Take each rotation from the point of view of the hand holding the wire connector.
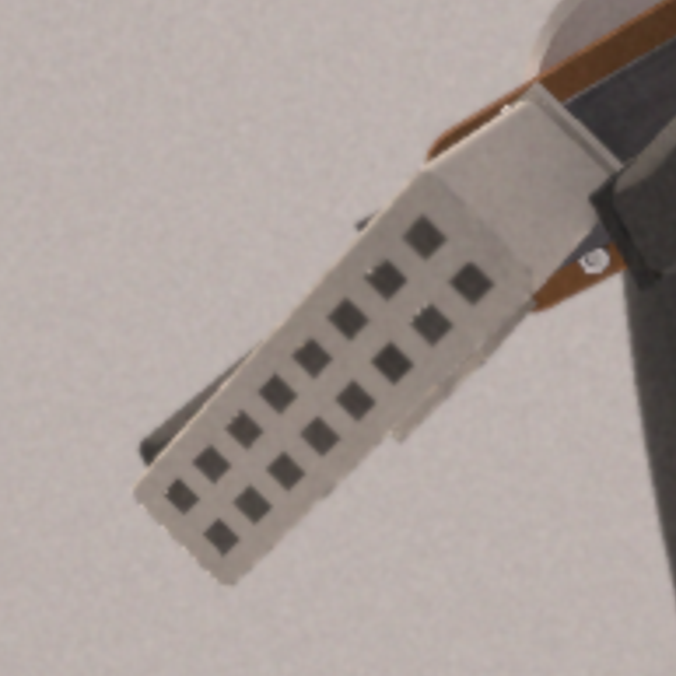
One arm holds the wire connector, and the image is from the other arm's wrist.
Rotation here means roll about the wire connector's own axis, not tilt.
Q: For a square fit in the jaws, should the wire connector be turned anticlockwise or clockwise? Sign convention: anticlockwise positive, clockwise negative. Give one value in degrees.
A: +16
